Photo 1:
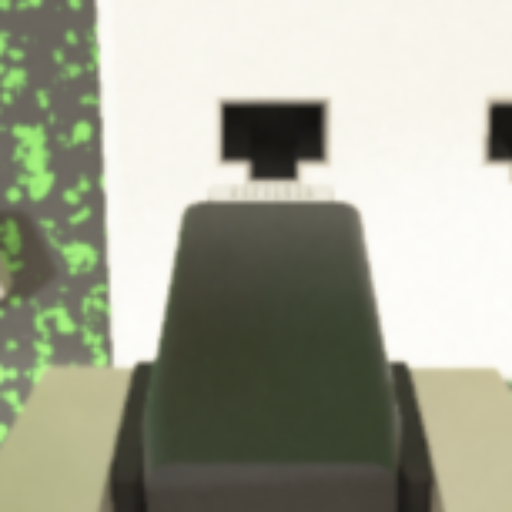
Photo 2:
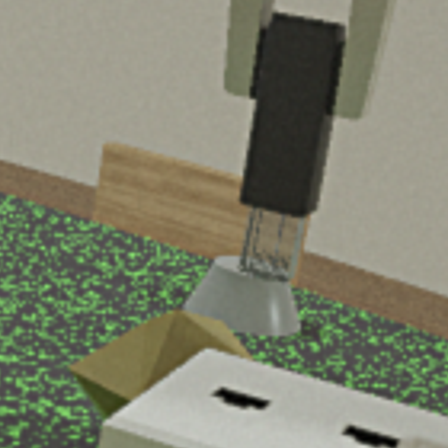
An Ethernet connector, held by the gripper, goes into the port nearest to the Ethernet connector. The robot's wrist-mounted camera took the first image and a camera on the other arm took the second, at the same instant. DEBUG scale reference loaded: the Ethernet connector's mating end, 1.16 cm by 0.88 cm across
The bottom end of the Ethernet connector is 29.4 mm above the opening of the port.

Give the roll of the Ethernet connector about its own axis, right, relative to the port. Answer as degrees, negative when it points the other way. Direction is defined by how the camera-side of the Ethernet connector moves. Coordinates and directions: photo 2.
0.0

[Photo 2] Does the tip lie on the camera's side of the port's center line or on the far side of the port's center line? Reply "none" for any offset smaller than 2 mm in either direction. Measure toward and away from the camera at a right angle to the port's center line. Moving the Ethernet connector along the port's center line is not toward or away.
none
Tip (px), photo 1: [271, 215]
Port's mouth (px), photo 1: [273, 132]
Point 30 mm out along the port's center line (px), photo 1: [273, 220]
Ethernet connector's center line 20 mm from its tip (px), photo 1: [271, 299]
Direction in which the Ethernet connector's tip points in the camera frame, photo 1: [0.00, -0.35, 0.94]
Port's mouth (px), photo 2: [241, 398]
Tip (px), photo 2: [265, 274]
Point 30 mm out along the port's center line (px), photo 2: [266, 272]
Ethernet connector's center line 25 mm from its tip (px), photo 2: [286, 163]
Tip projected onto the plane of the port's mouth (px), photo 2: [241, 398]
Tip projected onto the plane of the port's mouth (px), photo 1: [271, 130]
